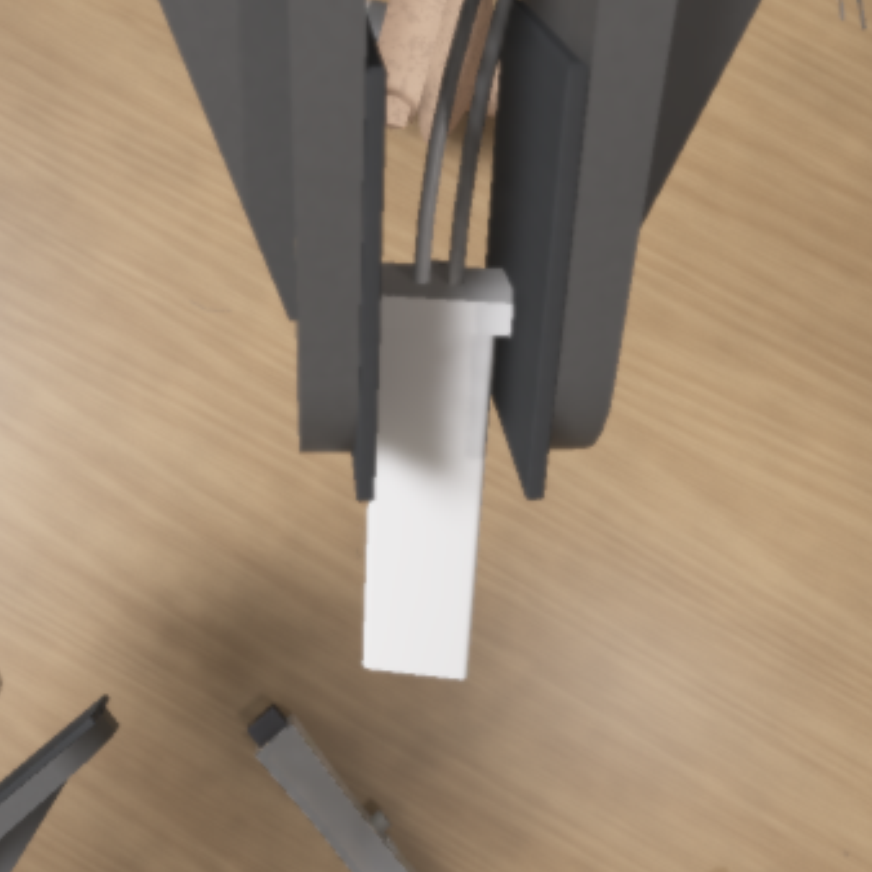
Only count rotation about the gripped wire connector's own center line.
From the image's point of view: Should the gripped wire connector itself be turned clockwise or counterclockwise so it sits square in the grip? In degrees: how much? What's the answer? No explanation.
Counterclockwise, 10 deg
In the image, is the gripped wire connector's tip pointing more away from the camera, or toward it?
Away
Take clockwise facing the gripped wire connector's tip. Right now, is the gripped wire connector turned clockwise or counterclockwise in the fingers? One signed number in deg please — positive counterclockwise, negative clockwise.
10
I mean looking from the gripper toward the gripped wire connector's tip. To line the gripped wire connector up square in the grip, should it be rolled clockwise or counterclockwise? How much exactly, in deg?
Counterclockwise, 10 deg
